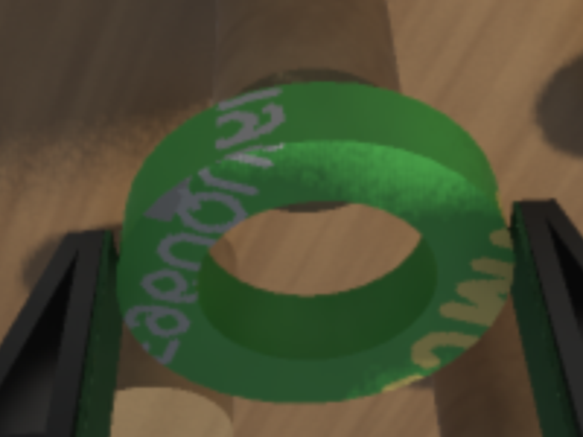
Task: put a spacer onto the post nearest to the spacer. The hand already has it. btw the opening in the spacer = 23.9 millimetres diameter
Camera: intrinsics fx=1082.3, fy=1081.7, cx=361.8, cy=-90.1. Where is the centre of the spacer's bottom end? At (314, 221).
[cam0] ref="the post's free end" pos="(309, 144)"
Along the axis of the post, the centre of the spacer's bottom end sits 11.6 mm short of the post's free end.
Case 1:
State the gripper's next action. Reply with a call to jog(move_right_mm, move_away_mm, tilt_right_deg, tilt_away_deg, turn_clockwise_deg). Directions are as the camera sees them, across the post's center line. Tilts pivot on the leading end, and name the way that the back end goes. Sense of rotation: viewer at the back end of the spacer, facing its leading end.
jog(-0.1, 0.3, 0, 0, 0)
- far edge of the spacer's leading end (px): (320, 337)
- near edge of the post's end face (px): (305, 68)
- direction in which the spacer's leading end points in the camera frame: [-0.08, -0.54, 0.84]
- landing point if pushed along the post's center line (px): (310, 142)
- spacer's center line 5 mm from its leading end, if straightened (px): (316, 259)
